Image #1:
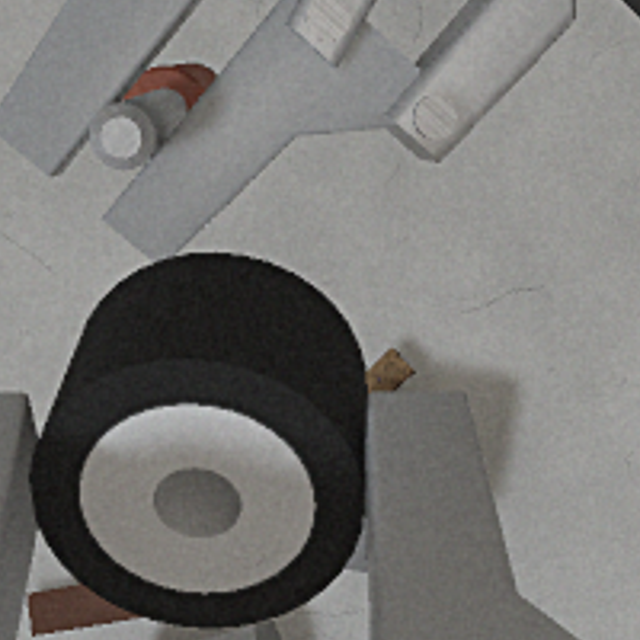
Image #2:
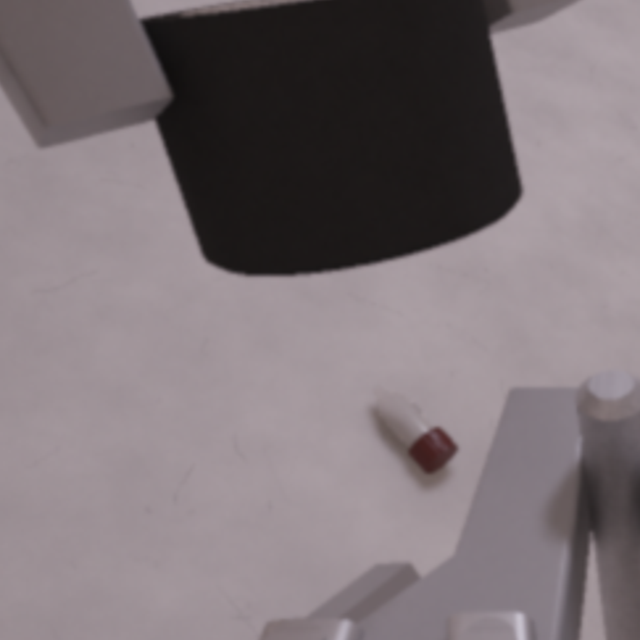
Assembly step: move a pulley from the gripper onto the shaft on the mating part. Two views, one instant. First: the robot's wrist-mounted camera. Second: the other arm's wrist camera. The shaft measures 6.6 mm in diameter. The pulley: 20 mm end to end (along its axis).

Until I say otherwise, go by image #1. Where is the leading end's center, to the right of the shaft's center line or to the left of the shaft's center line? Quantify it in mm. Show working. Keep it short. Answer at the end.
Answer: Leading end at (222, 380), shaft at (121, 137)
Gap along the axis ≈ 9.7 mm
Pushed straight on, it lands at (224, 357)
Its miss has a component of 94.9 px to the right
Scale that way ≈ 9.94 px/mm
Offset = 94.9 / 9.94 = 9.5 mm
Answer: right, 9.5 mm

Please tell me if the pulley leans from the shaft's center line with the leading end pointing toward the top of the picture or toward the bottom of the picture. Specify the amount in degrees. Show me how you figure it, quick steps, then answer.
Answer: Leading end at (222, 380)
10 mm back along its center line: (210, 438)
If it were straight, that would be at (220, 407)
The difference has a component of 31.9 px toward the bottom of the picture
At about 10.72 px/mm, that's 31.9 / 10.72 = 3.0 mm
Its back end leans asin(3.0 / 10) = 17° that way, so its leading end points toward the top of the picture
Answer: up, 17°

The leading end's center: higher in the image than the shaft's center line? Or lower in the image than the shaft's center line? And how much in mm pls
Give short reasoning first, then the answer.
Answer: Leading end at (222, 380), shaft at (121, 137)
Gap along the axis ≈ 9.7 mm
Pushed straight on, it lands at (224, 357)
Its miss has a component of 220.4 px toward the bottom of the picture
Scale that way ≈ 9.85 px/mm
Offset = 220.4 / 9.85 = 22.4 mm
Answer: lower, 22.4 mm

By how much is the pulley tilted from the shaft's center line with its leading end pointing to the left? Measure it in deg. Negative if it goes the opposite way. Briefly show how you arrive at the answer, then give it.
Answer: Leading end at (222, 380)
10 mm back along its center line: (210, 438)
If it were straight, that would be at (220, 407)
The difference has a component of 10.5 px to the left
At about 11.22 px/mm, that's 10.5 / 11.22 = 0.9 mm
Its back end leans asin(0.9 / 10) = 5° that way, so its leading end points to the right
Answer: -5
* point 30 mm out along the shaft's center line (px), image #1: (81, 161)
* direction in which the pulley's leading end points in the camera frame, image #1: [0.02, -0.55, 0.84]
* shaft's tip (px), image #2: (611, 384)
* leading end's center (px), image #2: (370, 226)
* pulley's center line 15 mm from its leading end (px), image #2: (323, 54)
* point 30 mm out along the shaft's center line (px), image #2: (581, 62)
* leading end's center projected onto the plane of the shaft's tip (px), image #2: (393, 311)
